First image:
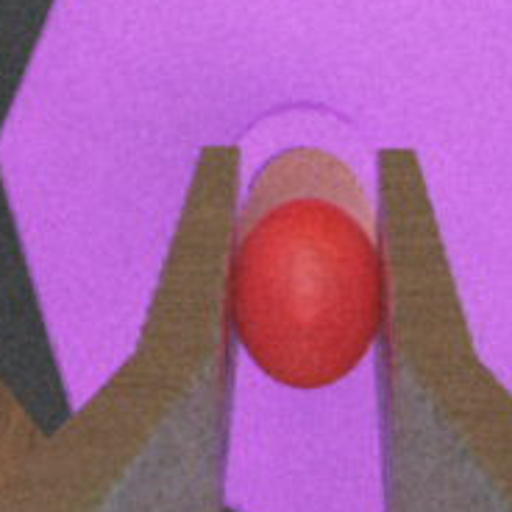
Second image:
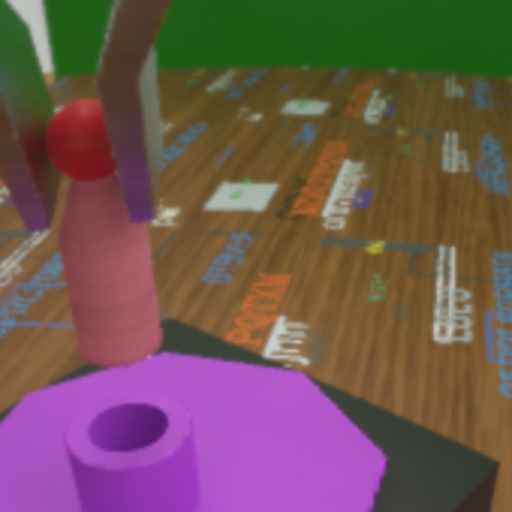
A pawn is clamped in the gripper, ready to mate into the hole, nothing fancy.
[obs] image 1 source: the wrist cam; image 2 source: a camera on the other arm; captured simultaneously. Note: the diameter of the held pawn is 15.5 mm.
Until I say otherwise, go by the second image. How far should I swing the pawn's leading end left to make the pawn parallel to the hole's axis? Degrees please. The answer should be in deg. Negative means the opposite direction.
0
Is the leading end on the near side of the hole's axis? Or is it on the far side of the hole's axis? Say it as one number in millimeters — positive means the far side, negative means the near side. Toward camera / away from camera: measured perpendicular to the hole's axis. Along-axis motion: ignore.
1.4
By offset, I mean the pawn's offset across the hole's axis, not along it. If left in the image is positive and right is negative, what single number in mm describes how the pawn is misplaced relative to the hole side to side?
-1.3 mm
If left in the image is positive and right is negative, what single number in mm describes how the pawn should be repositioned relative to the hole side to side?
+1.3 mm
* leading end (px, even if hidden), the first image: (307, 219)
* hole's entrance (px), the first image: (300, 214)
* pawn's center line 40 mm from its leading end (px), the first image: (306, 289)
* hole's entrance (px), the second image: (127, 426)
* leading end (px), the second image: (120, 346)
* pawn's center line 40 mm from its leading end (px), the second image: (88, 140)
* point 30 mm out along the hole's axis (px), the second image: (104, 291)
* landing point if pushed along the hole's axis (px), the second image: (133, 421)
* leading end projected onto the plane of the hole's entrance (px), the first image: (307, 200)
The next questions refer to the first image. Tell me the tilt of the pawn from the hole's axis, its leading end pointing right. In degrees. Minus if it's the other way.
0
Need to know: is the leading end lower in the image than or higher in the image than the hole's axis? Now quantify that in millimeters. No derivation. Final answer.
higher, 1.7 mm
